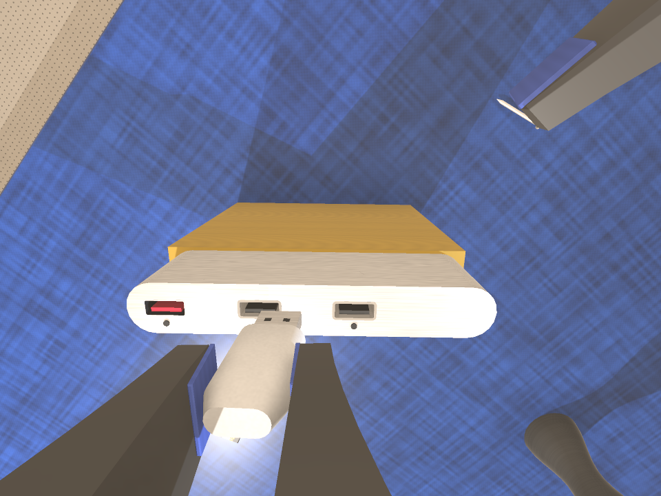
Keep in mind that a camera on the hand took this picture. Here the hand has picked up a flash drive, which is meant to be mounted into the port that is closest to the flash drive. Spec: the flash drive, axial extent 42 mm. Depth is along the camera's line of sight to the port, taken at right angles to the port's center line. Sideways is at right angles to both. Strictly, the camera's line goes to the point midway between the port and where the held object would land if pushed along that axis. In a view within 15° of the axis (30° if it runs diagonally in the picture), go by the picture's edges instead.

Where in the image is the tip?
(281, 317)
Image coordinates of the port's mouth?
(259, 309)
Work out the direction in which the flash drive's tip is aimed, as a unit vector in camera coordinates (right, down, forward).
[0.07, -0.28, 0.96]
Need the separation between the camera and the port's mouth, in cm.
11.9 cm
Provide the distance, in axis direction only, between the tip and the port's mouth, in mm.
7 mm
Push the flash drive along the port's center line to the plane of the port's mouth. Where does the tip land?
(284, 307)
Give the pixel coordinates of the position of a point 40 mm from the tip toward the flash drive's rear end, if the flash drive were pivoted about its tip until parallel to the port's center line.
(252, 414)
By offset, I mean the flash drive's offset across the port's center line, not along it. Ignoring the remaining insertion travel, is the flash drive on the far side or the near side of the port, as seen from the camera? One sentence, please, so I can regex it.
It is on the near side.
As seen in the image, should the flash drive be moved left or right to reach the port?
Left
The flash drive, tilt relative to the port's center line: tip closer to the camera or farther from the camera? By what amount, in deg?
Closer, 1°
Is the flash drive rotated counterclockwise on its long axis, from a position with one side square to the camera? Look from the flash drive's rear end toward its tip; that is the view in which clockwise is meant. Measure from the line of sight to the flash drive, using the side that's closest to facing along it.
Yes
